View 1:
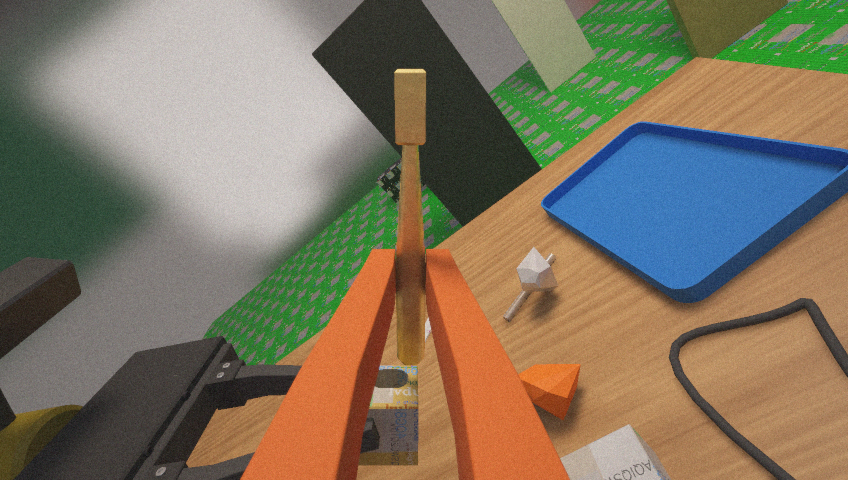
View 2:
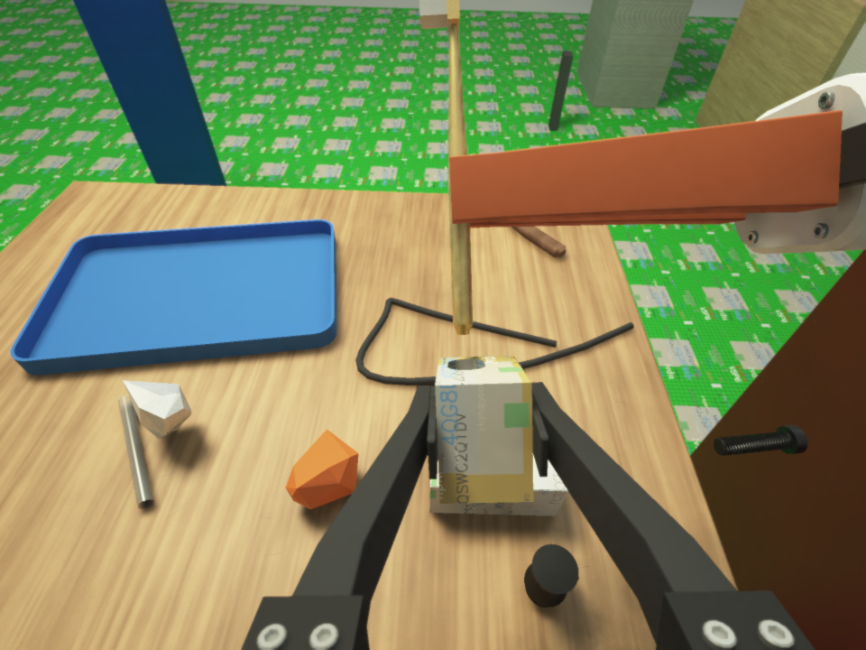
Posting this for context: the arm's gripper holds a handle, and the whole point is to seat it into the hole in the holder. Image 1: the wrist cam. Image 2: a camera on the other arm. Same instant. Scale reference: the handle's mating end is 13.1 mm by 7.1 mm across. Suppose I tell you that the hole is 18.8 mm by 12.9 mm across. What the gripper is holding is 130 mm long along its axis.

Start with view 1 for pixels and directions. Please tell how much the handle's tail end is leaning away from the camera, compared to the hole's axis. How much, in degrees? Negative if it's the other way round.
0
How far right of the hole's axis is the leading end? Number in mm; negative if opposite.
10
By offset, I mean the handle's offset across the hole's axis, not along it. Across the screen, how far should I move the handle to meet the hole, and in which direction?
10 mm to the left
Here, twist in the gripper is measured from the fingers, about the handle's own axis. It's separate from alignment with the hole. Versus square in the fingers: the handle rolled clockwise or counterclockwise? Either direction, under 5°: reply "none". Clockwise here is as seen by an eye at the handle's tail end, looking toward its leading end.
none
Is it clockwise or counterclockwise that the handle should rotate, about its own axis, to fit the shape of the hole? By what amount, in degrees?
0°
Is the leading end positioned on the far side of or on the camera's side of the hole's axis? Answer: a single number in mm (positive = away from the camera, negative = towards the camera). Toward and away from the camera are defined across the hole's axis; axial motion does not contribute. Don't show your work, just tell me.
0
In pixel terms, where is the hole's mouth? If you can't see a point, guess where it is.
(389, 378)
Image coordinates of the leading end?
(410, 362)
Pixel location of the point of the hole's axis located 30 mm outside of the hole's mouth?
(387, 327)
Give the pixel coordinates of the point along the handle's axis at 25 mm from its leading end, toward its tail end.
(410, 319)
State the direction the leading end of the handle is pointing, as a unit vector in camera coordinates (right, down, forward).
[0.00, 0.91, 0.40]
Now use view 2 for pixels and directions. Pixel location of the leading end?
(463, 333)
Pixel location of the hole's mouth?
(466, 364)
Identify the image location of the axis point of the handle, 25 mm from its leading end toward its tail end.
(460, 264)
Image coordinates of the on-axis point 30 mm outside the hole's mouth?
(463, 276)
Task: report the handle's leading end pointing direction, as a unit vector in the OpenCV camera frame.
[0.04, 0.99, 0.12]
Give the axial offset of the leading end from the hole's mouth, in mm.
9
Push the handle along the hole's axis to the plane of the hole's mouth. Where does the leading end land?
(463, 358)
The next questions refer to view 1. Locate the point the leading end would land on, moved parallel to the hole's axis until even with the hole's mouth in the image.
(410, 377)
